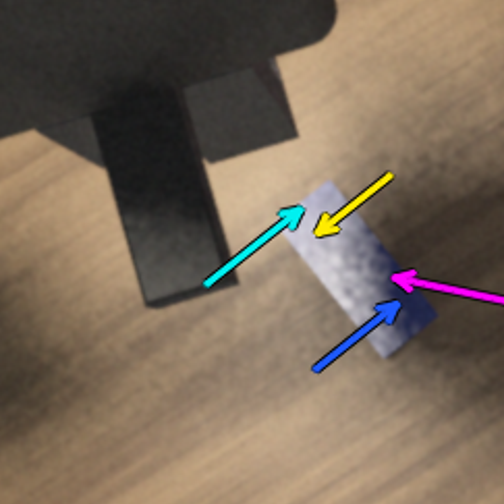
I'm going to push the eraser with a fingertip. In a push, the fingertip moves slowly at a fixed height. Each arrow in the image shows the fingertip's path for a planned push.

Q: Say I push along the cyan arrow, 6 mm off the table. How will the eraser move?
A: It slides, and turns clockwise by about 25° (seen from above).
